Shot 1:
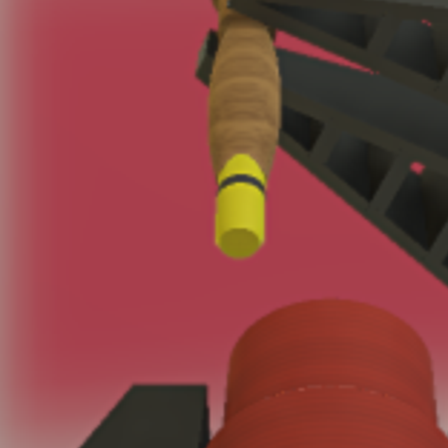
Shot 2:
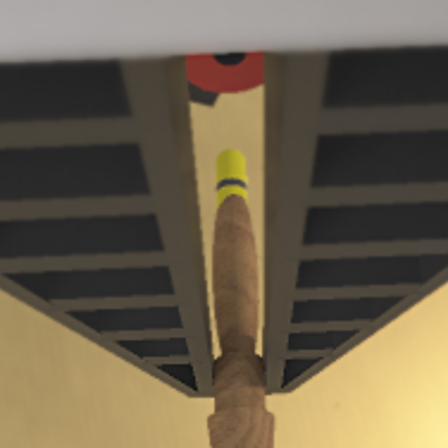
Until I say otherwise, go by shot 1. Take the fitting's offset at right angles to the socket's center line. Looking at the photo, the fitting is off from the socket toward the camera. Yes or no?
Yes

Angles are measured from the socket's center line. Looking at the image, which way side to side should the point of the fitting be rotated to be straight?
Left

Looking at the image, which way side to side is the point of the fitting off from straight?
Right

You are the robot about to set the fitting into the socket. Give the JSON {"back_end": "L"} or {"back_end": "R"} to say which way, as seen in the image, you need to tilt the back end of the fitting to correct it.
{"back_end": "R"}

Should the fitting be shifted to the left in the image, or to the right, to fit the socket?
It should be shifted to the right.

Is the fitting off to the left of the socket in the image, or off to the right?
It's off to the left.

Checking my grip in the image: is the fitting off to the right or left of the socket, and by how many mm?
Left, 10 mm
